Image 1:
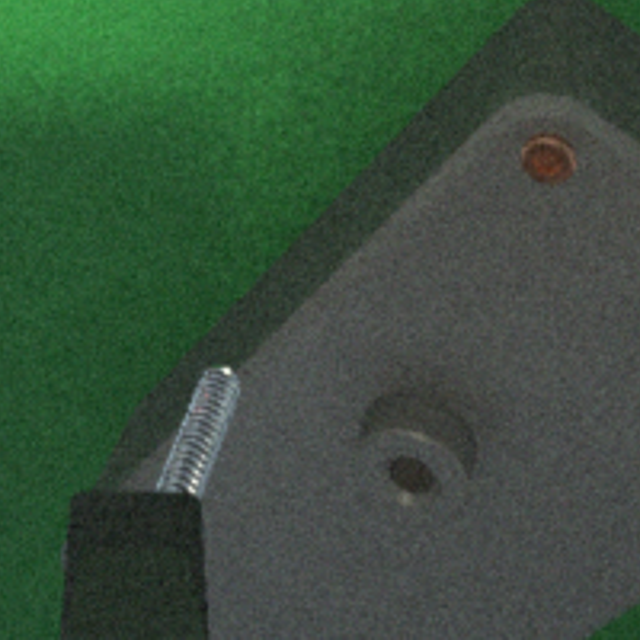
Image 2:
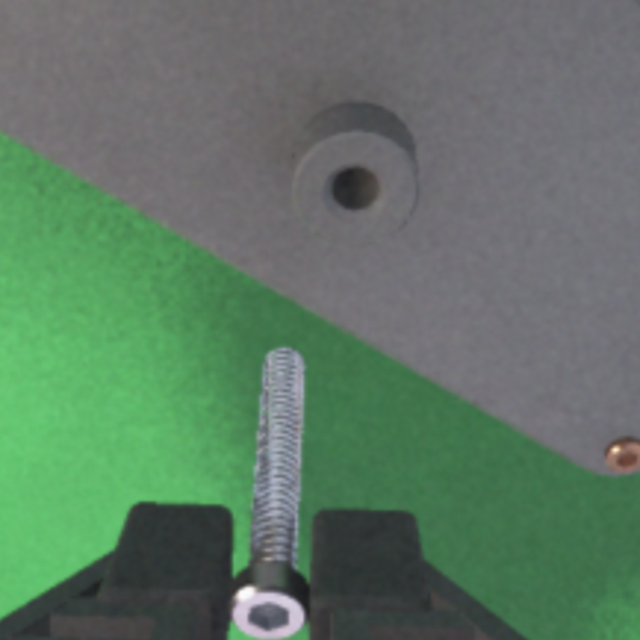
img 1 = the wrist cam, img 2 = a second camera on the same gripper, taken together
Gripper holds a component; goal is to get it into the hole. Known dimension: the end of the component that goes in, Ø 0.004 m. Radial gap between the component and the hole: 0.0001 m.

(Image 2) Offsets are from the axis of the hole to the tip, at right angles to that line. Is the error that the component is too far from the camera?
Yes
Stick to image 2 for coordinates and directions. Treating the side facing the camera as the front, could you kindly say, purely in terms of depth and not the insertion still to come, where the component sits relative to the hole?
Behind it
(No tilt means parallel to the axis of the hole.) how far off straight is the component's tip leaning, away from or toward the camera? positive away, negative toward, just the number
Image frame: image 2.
+2°
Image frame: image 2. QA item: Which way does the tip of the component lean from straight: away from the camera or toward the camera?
The tip leans 2° away from the camera.
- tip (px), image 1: x=222, y=381
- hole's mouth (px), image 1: x=409, y=481
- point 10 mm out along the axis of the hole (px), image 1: x=391, y=565
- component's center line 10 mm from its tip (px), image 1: x=194, y=453
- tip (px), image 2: x=284, y=362
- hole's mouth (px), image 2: x=356, y=193
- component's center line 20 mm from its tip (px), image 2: x=275, y=503
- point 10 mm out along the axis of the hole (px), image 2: x=359, y=258
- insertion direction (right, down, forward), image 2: [-0.01, -0.70, 0.71]
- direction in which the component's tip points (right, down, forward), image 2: [0.01, -0.67, 0.74]
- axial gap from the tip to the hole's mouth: 0.2 mm
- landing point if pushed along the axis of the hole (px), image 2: x=284, y=361
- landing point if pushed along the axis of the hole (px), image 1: x=223, y=380
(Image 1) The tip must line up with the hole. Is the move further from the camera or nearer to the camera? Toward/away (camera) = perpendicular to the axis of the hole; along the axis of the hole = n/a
further
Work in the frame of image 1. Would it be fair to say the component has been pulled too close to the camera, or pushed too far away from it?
pulled
